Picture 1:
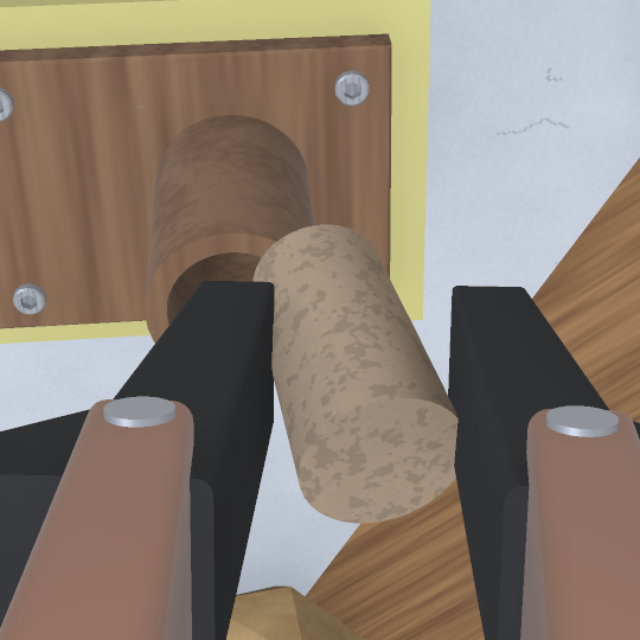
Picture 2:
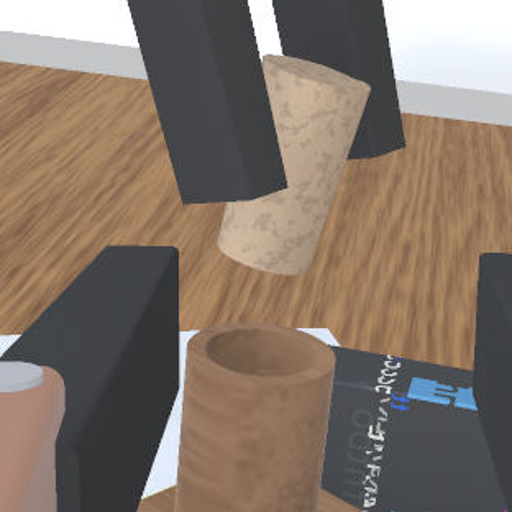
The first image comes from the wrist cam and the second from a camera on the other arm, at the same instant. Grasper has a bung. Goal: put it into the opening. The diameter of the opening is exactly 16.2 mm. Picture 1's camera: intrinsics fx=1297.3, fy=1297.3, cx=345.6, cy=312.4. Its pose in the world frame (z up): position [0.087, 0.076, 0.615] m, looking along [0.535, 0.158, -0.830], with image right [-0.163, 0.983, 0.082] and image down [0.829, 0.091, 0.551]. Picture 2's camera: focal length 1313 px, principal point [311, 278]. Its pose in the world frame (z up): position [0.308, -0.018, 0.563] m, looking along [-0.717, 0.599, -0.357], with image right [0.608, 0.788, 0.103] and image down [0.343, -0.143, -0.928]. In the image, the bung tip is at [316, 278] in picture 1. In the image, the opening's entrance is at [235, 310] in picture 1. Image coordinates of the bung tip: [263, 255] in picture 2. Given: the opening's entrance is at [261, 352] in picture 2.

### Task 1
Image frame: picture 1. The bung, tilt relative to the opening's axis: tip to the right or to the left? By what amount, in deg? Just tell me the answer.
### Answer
9° left

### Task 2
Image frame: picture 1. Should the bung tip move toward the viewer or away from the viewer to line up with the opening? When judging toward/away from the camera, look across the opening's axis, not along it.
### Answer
Away

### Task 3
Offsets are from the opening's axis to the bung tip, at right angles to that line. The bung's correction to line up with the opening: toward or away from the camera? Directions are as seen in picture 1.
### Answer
Away

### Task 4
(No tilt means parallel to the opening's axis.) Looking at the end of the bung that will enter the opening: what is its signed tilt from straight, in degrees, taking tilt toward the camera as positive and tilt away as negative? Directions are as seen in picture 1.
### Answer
6°

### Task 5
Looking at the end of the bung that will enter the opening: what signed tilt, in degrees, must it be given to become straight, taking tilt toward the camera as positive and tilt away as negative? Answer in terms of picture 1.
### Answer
-6°

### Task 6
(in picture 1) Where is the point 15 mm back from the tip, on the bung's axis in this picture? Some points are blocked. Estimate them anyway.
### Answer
[349, 367]

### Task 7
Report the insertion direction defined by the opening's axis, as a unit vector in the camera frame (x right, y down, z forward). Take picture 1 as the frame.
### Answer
[-0.08, -0.55, 0.83]

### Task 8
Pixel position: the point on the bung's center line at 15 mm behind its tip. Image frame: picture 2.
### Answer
[290, 161]

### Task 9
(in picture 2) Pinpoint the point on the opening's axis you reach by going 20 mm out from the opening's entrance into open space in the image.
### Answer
[274, 220]

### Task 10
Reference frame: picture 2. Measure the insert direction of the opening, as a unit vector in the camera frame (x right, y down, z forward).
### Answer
[-0.10, 0.93, 0.36]

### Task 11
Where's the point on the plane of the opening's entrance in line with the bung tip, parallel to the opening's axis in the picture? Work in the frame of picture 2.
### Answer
[257, 314]

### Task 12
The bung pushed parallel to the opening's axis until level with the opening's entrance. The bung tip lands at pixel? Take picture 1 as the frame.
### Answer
[311, 233]

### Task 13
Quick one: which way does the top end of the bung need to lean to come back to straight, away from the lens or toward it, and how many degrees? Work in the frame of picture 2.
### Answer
Toward the lens, 3°

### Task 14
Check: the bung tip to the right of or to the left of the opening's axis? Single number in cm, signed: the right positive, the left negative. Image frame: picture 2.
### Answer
-0.11
